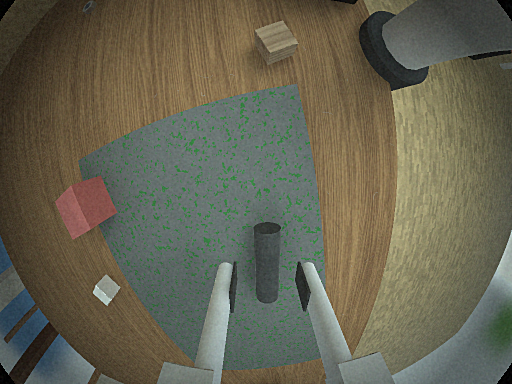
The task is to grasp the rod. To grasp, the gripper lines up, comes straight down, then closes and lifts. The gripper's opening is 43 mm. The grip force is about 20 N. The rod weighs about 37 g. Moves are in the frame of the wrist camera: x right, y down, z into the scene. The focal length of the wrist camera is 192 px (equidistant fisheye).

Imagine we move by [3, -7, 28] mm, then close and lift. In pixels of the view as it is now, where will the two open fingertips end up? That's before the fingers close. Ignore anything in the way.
[243, 250] and [293, 250]

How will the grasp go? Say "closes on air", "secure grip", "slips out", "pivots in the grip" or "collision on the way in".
closes on air

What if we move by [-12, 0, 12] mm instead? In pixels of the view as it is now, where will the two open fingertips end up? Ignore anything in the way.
[223, 264] and [278, 265]

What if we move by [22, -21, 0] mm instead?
[267, 243] and [326, 242]

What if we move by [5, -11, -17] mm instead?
[241, 266] and [309, 265]

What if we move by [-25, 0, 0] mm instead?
[203, 269] and [261, 271]

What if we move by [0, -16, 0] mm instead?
[236, 250] and [297, 250]

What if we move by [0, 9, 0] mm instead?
[237, 281] and [295, 281]
